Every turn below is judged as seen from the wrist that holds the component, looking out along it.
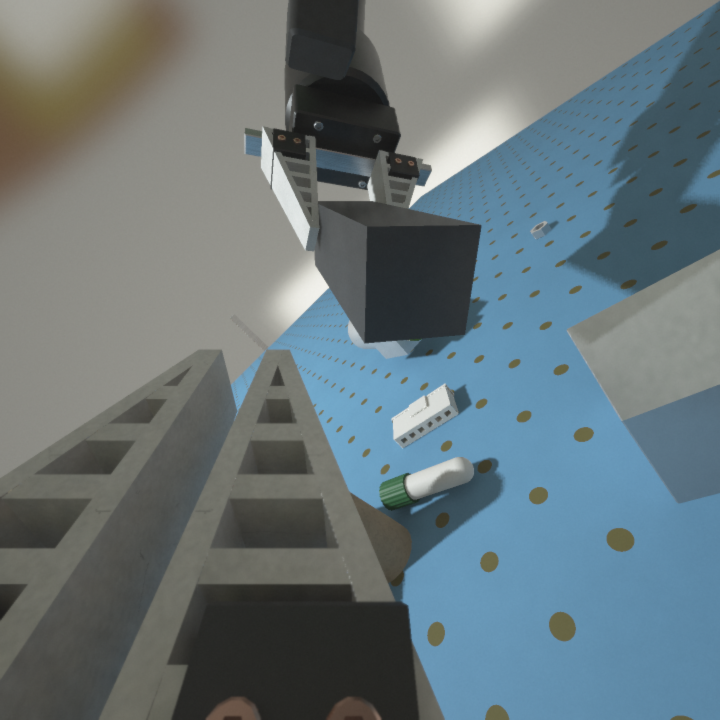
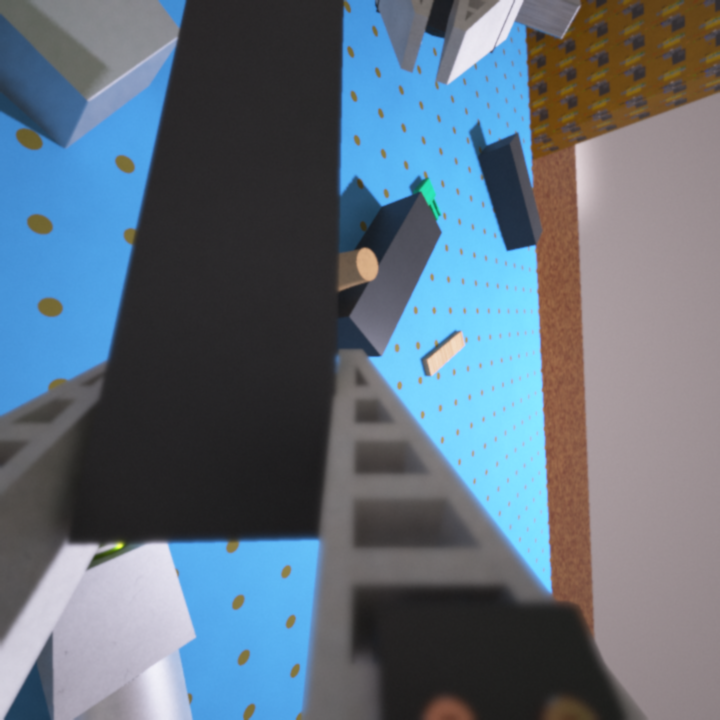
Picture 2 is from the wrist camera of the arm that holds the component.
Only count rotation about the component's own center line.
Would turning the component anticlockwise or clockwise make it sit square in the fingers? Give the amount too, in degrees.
8° anticlockwise

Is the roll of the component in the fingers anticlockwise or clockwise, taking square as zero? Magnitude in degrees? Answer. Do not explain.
8° clockwise
